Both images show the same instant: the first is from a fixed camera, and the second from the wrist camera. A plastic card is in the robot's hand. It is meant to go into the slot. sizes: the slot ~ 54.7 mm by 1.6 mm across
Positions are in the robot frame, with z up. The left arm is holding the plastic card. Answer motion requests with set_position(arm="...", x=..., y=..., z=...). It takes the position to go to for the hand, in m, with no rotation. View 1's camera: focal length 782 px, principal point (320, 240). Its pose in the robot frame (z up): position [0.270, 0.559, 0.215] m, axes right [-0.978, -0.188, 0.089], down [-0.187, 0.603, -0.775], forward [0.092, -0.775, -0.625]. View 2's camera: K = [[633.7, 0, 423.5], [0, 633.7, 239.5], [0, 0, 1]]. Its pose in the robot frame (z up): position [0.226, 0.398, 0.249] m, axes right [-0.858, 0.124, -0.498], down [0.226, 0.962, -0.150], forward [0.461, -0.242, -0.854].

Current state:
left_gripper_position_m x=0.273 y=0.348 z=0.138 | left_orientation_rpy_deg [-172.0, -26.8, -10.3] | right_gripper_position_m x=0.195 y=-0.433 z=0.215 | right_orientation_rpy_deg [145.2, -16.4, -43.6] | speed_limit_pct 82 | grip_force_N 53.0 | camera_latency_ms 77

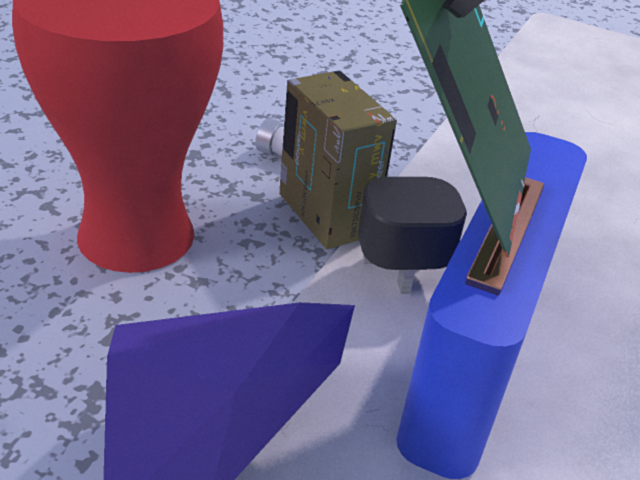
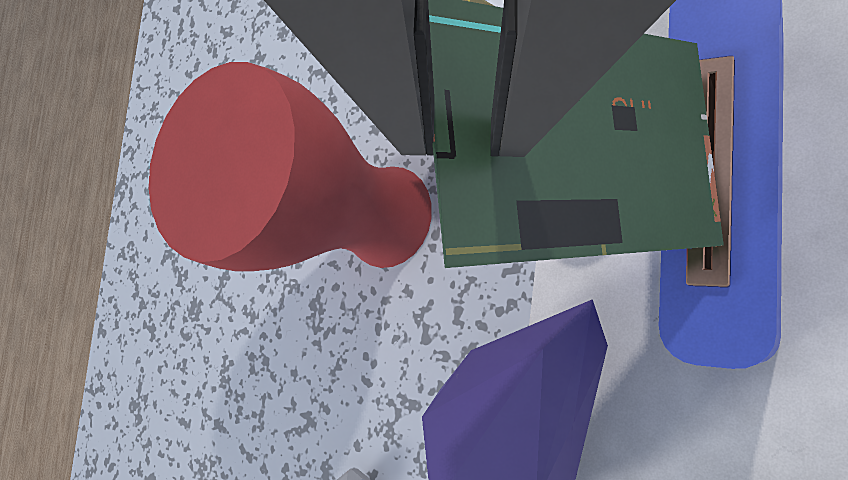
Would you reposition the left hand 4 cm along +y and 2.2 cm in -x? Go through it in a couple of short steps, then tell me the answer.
Now at x=0.273 y=0.348 z=0.138
Move by x=-0.022 y=0.040 z=0.000
x: 0.273 - 0.022 = 0.251
y: 0.348 + 0.040 = 0.388
z: 0.138 + 0.000 = 0.138
=> set_position(arm="left", x=0.251, y=0.388, z=0.138)
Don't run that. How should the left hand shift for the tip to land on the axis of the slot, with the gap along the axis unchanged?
set_position(arm="left", x=0.275, y=0.353, z=0.138)
